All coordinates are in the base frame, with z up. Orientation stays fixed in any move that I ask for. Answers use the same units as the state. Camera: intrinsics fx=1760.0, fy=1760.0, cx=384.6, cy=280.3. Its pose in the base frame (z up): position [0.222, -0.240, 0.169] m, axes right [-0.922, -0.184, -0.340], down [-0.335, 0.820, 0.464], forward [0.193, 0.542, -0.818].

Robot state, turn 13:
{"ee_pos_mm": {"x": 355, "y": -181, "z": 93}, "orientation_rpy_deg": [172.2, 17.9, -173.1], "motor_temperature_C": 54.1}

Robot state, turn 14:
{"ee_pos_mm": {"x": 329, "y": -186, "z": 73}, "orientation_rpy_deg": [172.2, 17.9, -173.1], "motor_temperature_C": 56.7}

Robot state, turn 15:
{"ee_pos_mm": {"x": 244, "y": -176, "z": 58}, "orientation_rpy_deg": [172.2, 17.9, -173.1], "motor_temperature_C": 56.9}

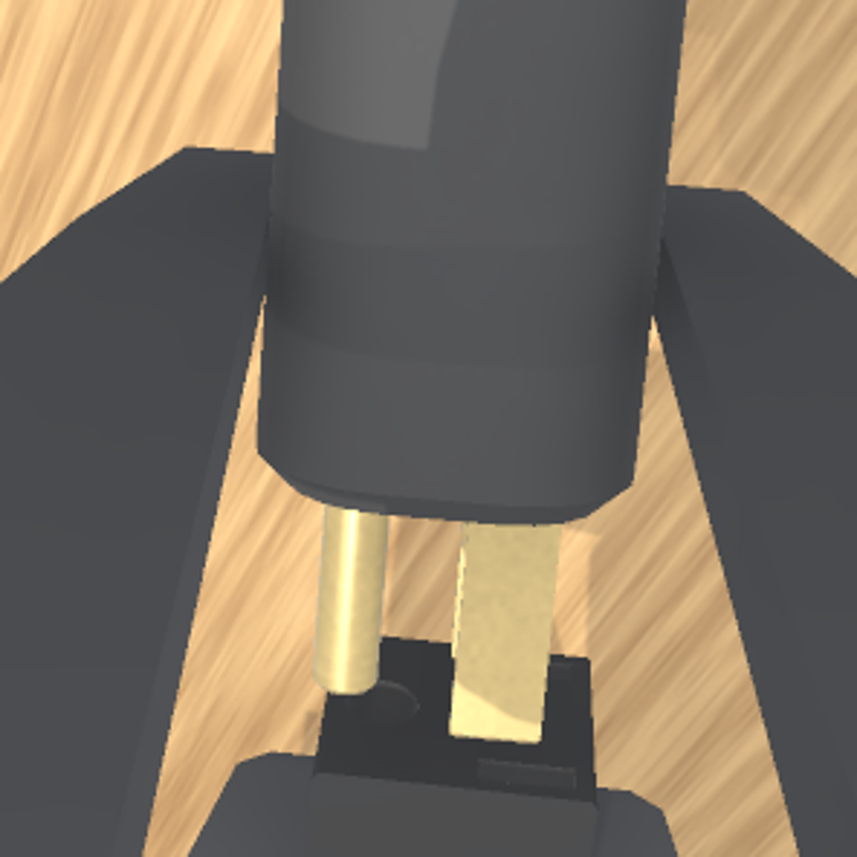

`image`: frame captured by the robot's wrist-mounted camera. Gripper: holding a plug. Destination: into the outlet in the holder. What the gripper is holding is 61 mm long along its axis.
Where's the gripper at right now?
{"x": 244, "y": -176, "z": 58}

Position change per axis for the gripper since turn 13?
{"x": -111, "y": 5, "z": -35}

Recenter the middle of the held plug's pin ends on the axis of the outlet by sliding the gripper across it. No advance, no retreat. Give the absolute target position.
{"x": 242, "y": -176, "z": 55}
